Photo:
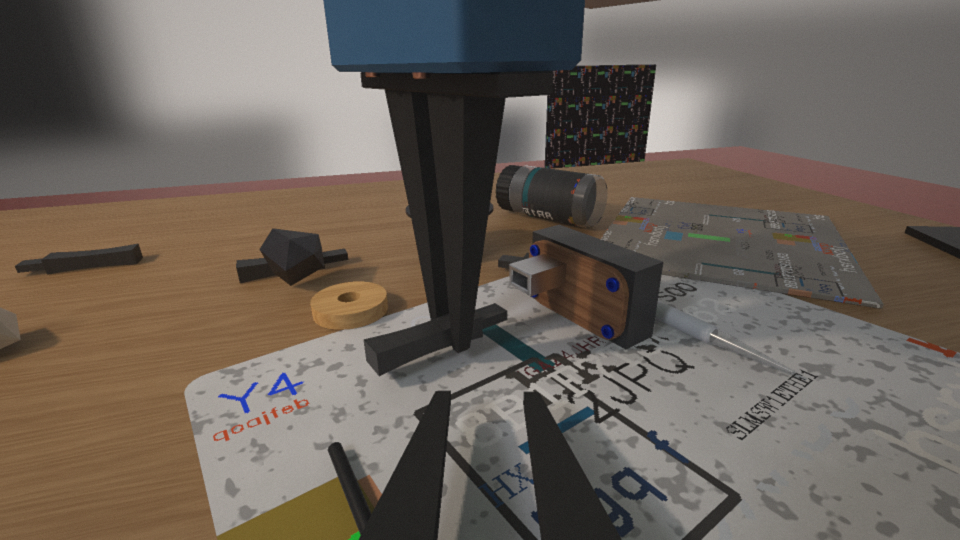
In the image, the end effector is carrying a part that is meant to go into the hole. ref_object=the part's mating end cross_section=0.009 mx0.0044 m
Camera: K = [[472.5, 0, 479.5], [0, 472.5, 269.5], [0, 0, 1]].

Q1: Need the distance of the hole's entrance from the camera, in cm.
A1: 20.6 cm
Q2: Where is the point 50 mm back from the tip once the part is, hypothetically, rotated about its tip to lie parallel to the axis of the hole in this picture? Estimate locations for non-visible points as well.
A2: [396, 348]
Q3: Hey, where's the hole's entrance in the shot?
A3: [519, 280]
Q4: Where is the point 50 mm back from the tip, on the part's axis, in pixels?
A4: [396, 348]
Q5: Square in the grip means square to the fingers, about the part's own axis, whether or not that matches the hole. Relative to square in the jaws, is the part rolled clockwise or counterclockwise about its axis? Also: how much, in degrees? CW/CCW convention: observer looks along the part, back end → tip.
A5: 0 deg
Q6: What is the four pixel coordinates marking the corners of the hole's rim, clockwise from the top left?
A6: [511, 270], [527, 278], [526, 290], [511, 282]
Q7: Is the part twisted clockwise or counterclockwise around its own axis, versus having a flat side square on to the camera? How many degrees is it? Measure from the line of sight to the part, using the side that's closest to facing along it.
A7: Clockwise, 34 deg
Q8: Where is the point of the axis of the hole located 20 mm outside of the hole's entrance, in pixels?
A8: [481, 292]
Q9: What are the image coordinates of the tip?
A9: [501, 311]
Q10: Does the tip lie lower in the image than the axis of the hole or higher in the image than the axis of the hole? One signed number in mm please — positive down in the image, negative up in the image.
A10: 10.3
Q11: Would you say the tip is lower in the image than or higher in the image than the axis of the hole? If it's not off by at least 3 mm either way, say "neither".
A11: Lower
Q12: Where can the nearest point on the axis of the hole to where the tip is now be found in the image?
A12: [501, 285]
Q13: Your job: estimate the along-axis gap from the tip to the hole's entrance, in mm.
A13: 9.8 mm
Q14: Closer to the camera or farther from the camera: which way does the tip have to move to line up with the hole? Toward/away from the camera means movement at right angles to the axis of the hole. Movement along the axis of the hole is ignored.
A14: Closer
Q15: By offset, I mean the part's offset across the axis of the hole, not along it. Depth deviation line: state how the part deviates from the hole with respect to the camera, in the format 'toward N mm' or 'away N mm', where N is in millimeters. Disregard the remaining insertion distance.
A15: away 6.3 mm
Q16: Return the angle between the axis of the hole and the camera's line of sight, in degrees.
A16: 55 deg
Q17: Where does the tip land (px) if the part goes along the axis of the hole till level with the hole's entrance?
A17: [519, 305]
